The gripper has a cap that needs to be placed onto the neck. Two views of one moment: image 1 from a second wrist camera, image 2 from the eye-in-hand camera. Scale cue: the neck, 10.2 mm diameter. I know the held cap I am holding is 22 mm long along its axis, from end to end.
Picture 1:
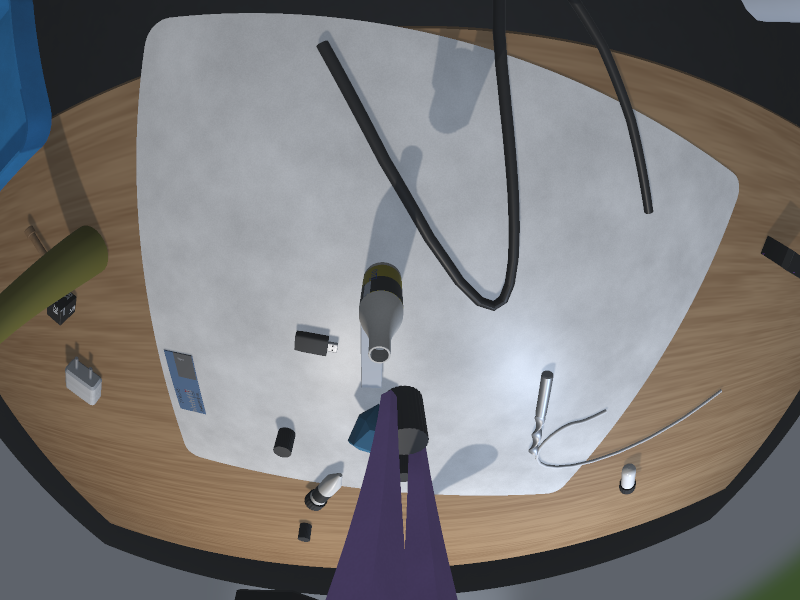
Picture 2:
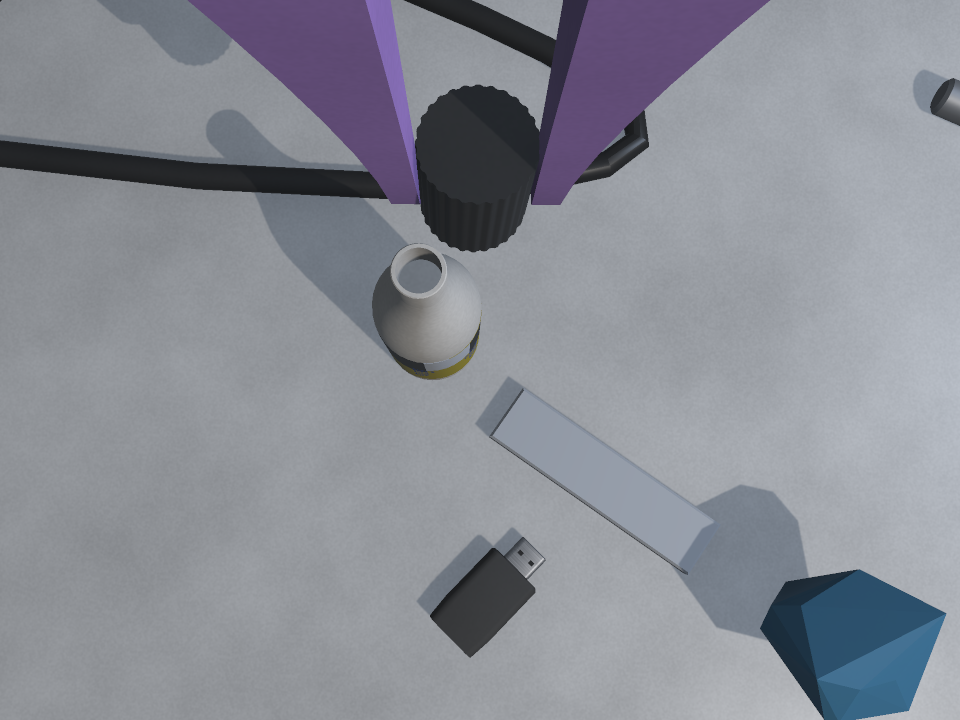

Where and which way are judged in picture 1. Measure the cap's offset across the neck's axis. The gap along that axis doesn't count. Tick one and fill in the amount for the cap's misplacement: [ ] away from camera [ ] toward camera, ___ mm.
Away from camera, 5.0 mm
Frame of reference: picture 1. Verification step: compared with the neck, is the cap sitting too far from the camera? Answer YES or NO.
YES
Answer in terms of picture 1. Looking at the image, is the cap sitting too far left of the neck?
No
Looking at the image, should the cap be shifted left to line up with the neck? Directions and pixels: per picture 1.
Yes
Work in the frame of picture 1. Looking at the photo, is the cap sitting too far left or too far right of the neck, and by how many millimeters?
Too far right, 9.8 mm
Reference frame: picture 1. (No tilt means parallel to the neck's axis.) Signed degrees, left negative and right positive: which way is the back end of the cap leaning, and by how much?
+2°
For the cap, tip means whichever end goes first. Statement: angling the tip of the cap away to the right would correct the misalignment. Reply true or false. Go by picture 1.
true
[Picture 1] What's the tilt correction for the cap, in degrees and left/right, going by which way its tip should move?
2° right
